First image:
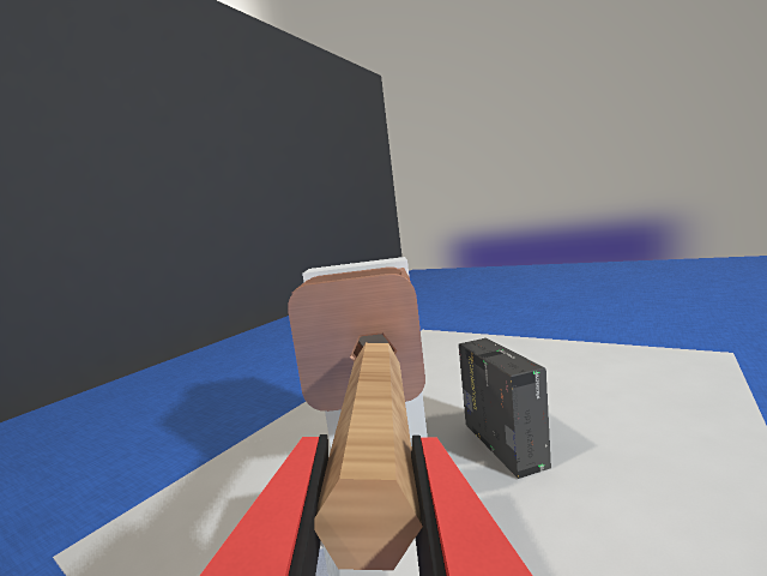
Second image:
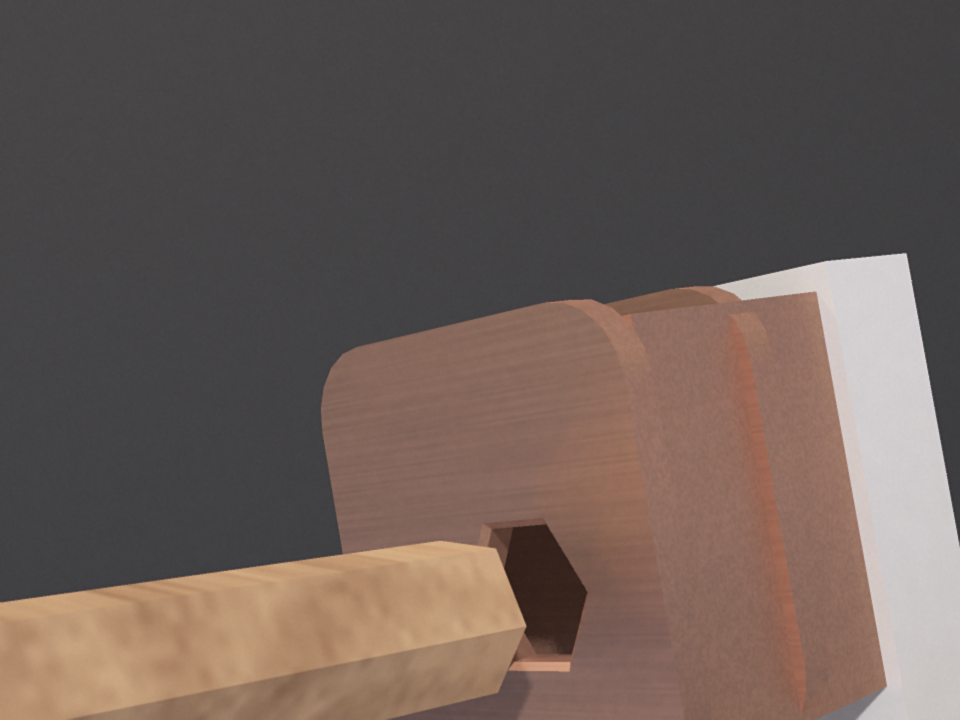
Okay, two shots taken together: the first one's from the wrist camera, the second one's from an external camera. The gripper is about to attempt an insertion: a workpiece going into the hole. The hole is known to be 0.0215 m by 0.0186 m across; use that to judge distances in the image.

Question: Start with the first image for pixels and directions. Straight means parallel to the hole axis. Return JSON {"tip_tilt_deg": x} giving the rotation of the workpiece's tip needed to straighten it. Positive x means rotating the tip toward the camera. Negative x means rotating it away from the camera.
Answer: {"tip_tilt_deg": 4}

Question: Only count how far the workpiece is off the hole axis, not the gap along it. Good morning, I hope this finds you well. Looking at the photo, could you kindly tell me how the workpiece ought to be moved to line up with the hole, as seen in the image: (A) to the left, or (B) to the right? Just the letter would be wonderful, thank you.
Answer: A

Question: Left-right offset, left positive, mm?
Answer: -1.7 mm

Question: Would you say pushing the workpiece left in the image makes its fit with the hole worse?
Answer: No

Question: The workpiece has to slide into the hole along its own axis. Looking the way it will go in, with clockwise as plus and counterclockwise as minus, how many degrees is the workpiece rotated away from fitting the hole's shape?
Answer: +8°
